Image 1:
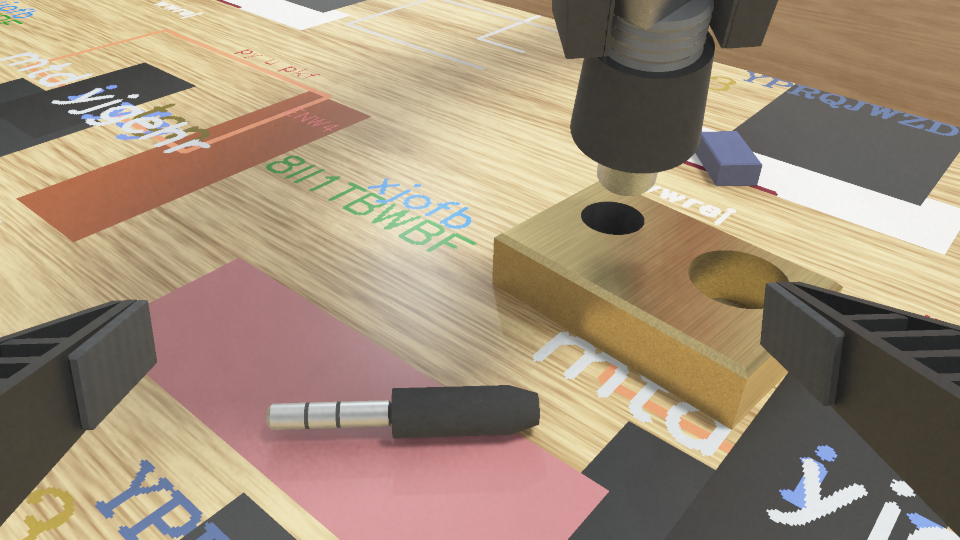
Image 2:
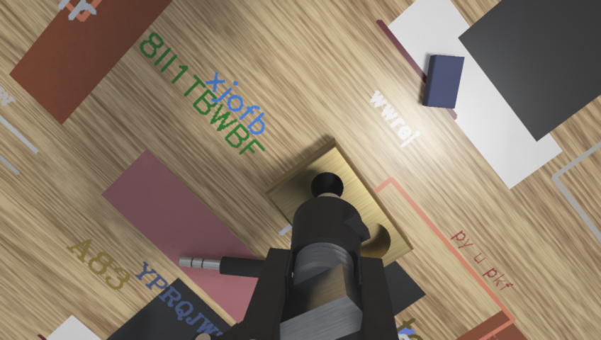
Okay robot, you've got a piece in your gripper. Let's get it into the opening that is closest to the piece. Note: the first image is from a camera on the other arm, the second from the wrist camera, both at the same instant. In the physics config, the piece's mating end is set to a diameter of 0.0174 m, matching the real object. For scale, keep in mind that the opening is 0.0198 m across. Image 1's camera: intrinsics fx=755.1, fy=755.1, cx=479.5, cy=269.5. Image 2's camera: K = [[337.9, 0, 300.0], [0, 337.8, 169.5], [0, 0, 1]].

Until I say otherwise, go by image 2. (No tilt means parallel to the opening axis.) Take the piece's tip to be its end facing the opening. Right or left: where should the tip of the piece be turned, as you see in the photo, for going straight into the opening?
left
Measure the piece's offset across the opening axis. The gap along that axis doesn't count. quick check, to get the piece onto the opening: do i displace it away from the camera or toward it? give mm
toward the camera, 5 mm
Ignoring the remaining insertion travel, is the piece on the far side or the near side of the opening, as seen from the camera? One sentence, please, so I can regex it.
It is on the far side.
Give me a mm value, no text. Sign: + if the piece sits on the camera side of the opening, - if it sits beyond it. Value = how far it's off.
-5
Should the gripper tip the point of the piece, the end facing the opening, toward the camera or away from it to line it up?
Away from it
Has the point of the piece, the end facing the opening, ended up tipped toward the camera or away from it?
Toward the camera
